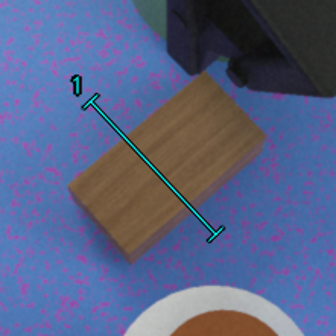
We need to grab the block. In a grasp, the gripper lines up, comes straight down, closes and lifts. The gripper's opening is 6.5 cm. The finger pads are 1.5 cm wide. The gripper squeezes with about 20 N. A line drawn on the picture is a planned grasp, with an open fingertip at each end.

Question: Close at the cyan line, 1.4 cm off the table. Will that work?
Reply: Yes
